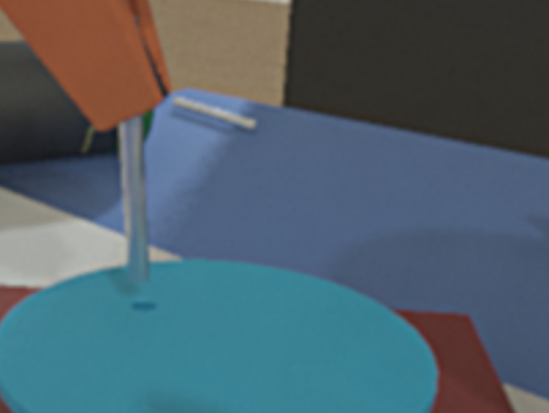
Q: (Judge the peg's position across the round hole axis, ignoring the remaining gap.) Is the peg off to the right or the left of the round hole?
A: It's off to the left.
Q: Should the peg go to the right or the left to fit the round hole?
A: It should go to the right.
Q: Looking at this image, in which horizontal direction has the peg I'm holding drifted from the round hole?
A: To the left.
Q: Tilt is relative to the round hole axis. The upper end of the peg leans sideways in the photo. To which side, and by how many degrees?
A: Left, 4°
